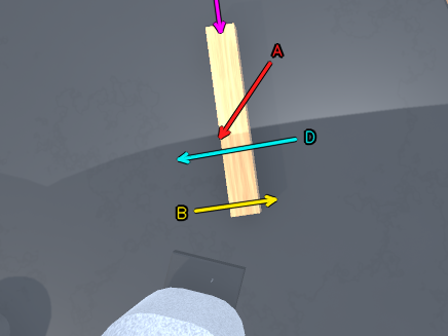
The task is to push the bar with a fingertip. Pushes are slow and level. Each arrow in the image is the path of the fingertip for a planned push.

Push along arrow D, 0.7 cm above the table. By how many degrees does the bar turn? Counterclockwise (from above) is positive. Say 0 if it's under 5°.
-46

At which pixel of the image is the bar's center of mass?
(233, 120)

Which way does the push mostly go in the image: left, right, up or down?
left

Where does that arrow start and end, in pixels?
From (295, 139) to (179, 159)
